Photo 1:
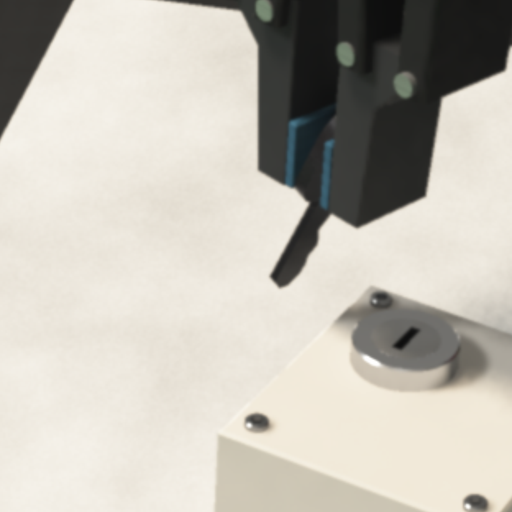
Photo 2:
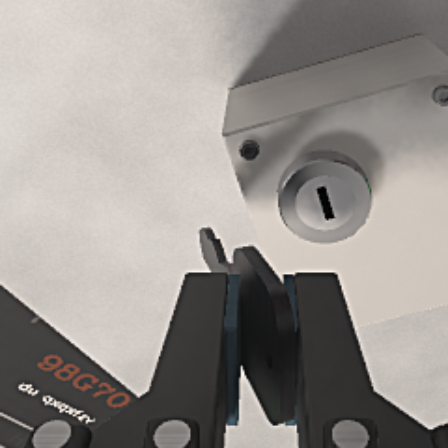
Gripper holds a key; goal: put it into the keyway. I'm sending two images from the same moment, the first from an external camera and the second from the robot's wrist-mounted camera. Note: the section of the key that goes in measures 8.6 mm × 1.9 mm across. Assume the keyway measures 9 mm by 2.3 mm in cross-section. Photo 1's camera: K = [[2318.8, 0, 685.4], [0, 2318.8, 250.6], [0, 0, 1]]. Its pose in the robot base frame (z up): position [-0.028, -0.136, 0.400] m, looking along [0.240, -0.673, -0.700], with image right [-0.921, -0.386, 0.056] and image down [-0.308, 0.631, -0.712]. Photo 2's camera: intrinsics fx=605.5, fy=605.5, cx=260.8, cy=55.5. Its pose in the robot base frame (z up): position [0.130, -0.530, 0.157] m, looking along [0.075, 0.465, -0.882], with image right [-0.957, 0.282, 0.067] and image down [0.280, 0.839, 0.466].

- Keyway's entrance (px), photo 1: (406, 338)
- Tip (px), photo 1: (281, 284)
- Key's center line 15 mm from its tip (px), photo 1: (307, 235)
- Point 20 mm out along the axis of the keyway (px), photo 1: (414, 258)
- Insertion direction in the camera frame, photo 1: [-0.14, 0.84, 0.52]
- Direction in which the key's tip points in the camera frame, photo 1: [-0.47, 0.68, 0.57]
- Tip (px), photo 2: (203, 235)
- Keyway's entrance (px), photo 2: (325, 203)
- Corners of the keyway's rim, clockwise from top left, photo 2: (315, 188), (325, 185), (334, 217), (325, 220)
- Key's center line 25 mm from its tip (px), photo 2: (233, 285)
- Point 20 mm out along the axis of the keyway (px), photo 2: (335, 250)
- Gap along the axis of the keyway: 1.6 mm
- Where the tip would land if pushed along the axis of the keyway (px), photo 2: (203, 231)
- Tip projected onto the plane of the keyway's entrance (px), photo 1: (280, 290)
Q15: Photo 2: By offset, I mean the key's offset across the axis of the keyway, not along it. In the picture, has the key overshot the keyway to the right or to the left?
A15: It has overshot to the left.
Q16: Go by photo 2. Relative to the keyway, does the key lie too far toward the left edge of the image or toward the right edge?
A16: It lies too far toward the left edge.
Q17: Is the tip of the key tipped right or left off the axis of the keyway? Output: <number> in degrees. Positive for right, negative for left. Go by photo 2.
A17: -20
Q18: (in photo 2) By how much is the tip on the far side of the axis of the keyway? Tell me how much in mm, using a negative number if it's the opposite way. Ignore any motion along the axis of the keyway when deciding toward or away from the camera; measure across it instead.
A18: 7.4
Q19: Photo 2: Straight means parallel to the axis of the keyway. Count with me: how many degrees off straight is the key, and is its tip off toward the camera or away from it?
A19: 7 degrees, away from the camera.
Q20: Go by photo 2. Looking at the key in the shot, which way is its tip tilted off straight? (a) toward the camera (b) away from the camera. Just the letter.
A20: b
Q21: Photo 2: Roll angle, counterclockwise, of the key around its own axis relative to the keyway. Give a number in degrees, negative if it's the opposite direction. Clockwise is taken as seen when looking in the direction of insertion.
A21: -17
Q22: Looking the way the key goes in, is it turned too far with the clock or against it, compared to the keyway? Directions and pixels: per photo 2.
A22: With it
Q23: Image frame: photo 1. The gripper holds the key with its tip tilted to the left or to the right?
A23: The tip is tilted to the left.
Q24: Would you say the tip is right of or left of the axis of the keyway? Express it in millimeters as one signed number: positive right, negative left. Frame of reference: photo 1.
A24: -26.9
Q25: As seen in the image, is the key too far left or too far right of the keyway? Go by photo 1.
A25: Too far left
